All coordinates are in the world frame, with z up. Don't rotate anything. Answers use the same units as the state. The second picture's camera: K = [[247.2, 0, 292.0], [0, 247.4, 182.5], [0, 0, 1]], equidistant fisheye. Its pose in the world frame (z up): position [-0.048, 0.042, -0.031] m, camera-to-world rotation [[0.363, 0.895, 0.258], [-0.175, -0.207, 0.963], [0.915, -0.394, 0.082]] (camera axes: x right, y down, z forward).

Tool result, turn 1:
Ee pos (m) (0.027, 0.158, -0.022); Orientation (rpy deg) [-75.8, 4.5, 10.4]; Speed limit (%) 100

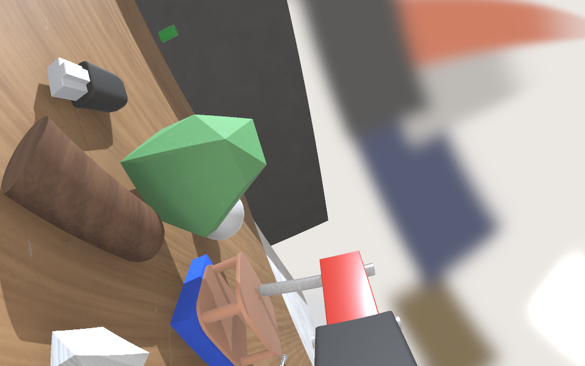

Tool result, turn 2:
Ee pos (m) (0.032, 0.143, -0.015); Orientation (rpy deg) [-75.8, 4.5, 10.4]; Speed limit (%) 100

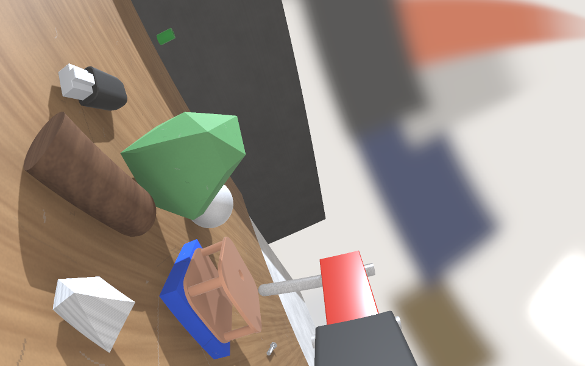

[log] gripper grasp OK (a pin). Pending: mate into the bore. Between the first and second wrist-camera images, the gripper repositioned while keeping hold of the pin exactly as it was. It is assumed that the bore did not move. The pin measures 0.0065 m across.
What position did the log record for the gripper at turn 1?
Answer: (0.027, 0.158, -0.022)
